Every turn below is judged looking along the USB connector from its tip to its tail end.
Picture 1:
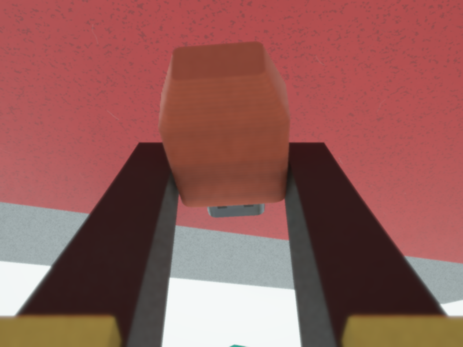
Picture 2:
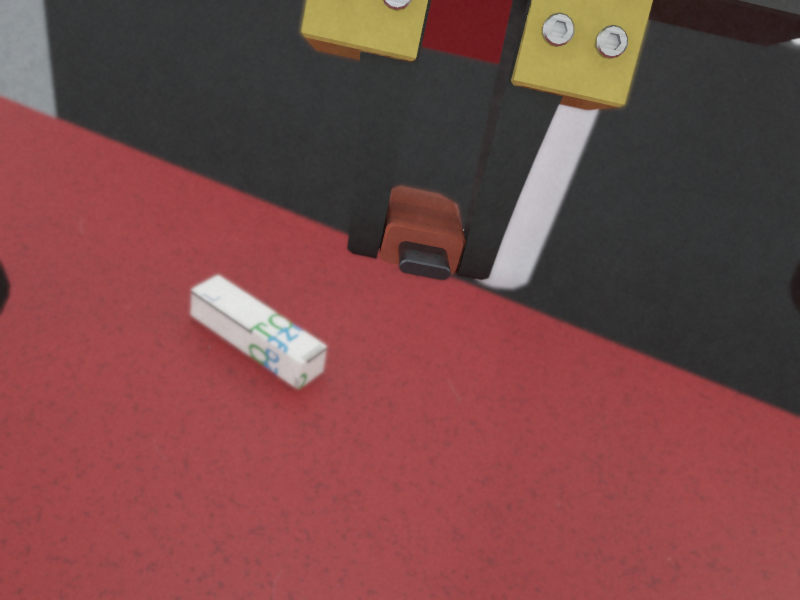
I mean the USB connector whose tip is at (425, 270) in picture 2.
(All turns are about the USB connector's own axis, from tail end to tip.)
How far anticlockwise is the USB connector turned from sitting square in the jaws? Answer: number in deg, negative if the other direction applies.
-1
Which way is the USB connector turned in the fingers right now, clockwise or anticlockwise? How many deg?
Clockwise, 1°
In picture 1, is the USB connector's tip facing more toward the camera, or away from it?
Away
